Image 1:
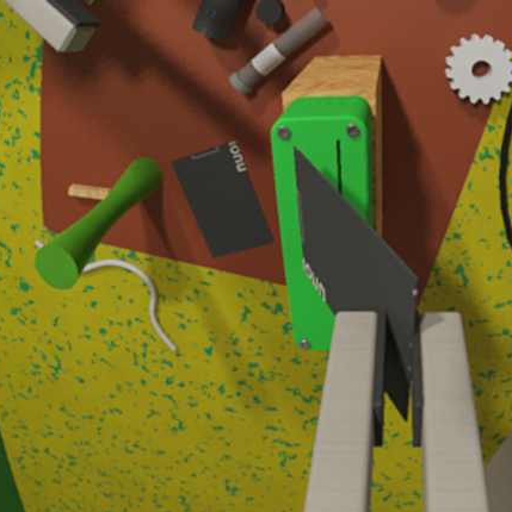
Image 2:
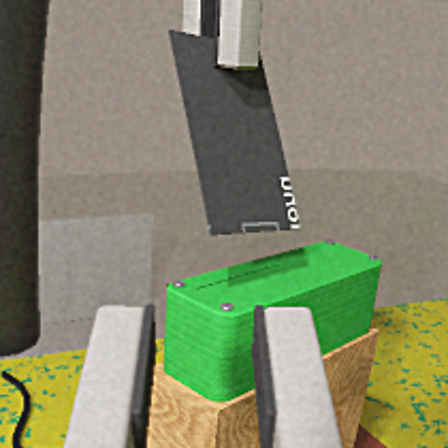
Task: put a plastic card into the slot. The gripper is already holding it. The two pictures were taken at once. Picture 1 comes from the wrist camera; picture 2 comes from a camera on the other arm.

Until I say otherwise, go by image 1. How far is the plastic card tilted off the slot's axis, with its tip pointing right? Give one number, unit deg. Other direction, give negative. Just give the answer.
-28
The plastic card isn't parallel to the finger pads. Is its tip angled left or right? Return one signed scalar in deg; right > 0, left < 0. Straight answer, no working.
-28
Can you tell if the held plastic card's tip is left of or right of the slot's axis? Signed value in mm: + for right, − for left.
-14.8
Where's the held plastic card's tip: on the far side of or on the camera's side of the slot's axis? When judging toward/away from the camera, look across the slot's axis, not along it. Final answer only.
Camera's side
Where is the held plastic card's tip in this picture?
[299, 211]
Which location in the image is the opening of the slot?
[340, 201]
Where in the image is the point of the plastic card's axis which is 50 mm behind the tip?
[354, 284]
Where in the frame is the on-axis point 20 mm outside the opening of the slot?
[336, 222]
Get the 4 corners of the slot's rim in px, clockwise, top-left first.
[336, 142], [340, 142], [345, 256], [341, 256]
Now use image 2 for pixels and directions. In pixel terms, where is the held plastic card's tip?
[258, 231]
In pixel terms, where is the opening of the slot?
[241, 275]
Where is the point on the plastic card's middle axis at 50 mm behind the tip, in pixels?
[233, 115]
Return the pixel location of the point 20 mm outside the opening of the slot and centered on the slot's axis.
[245, 231]
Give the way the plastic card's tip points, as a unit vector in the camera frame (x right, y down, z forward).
[0.19, 0.98, 0.01]
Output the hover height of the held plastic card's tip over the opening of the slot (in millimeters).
24.7 mm
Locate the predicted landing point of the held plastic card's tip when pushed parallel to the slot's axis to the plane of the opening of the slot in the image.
[252, 288]
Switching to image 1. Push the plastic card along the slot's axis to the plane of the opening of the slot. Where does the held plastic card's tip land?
[308, 186]
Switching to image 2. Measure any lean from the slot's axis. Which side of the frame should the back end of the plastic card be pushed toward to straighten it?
Right
